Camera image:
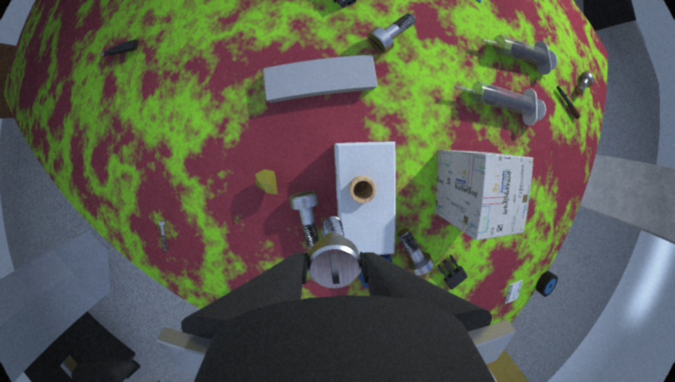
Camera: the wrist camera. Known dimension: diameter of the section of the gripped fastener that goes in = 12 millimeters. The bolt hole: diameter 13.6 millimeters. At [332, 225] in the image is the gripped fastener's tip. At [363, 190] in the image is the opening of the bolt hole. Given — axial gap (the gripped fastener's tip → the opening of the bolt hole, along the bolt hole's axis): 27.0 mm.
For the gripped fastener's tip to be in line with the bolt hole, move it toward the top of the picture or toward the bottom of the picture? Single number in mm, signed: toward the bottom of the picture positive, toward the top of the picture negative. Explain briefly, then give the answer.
Tip at [332, 225], bolt hole at [363, 190]
Gap along the axis ≈ 27.0 mm
Pushed straight in, it lands at [331, 212]
Its miss has a component of 21.4 px toward the bottom of the picture
Scale that way ≈ 1.4 px/mm
Offset = 21.4 / 1.4 = 15.3 mm
So: -15.3
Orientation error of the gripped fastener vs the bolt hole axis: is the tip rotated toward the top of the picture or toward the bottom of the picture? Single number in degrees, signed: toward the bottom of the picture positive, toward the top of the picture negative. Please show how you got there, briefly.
Tip at [332, 225]
30 mm back along its center line: [333, 251]
If it were straight, that would be at [334, 246]
The difference has a component of 5.3 px toward the bottom of the picture
At about 1.91 px/mm, that's 5.3 / 1.91 = 2.8 mm
Its tail end leans asin(2.8 / 30) = 5° that way, so its tip points toward the top of the picture
So: -5
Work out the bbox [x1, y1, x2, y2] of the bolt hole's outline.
[353, 180, 372, 199]
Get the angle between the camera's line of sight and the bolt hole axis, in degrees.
14 deg
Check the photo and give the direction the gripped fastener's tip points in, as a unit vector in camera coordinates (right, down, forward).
[-0.04, -0.29, 0.96]
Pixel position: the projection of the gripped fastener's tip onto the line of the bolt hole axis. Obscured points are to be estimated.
[370, 199]
